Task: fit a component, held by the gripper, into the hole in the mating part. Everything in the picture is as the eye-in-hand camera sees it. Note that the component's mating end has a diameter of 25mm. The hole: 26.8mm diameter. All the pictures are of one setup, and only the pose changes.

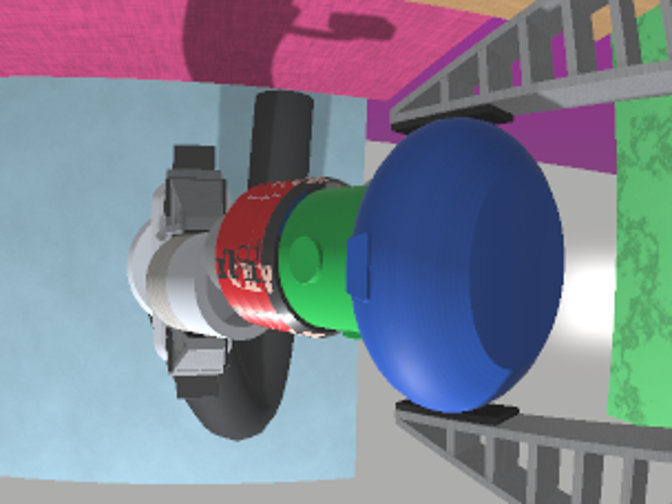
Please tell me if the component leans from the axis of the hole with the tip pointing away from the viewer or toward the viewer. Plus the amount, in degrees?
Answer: away, 0.3°

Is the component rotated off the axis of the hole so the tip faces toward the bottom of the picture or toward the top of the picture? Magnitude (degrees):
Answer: up, 2.9°

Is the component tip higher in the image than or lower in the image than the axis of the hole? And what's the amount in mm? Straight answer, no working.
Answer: higher, 9.5 mm

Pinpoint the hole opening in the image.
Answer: [242, 284]

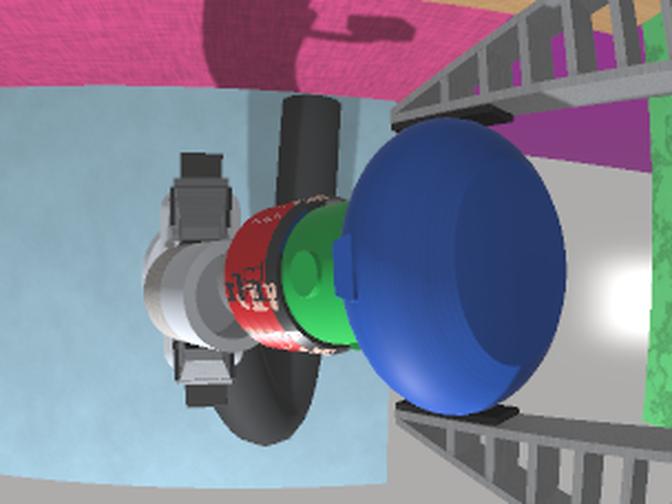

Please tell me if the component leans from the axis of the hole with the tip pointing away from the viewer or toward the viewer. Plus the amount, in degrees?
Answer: away, 0.3°

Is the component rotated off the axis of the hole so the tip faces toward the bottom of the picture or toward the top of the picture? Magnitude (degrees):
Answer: down, 2.3°

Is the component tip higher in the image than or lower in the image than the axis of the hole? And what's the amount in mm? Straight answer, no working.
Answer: higher, 5.1 mm

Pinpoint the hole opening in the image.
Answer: [234, 295]

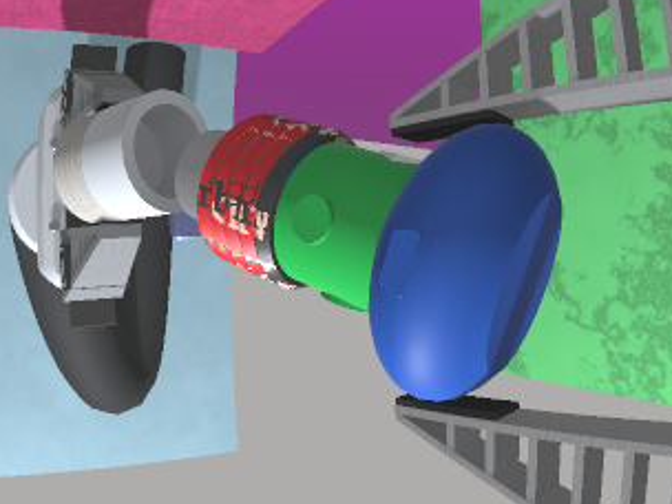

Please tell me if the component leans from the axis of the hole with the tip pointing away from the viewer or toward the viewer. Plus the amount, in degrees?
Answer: away, 8.8°

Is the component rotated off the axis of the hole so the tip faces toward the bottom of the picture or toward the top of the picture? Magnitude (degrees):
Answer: up, 18.1°

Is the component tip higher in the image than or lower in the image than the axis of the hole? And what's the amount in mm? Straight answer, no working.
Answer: lower, 8.5 mm

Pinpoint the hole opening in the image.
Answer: [170, 150]

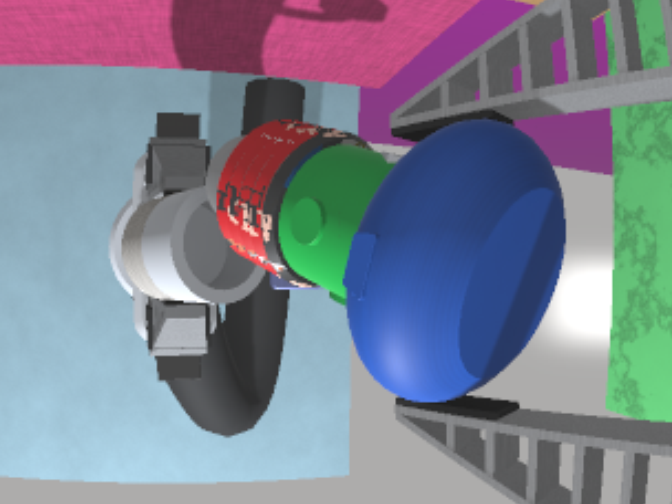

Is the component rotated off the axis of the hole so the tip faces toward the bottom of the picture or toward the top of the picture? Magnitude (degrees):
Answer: up, 19.1°

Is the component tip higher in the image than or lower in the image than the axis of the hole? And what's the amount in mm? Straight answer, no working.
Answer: higher, 17.8 mm

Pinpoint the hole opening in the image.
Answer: [223, 243]

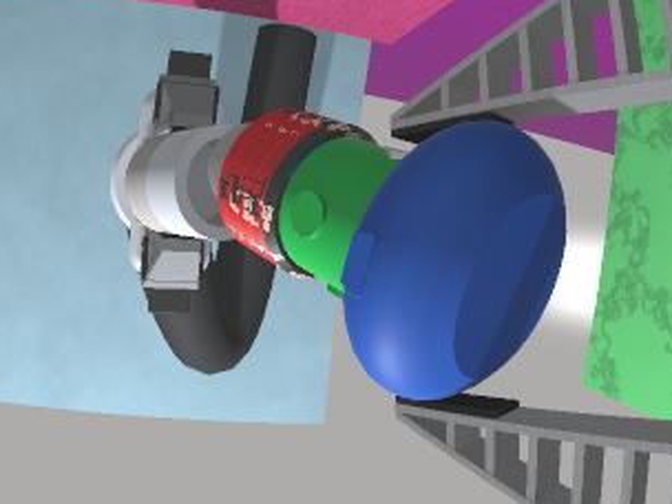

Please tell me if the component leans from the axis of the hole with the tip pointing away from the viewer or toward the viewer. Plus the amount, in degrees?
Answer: away, 2.3°

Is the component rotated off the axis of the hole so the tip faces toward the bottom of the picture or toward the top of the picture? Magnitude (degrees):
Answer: up, 14.9°

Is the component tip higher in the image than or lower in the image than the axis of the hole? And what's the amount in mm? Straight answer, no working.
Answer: higher, 5.1 mm

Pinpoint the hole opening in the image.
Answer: [225, 182]
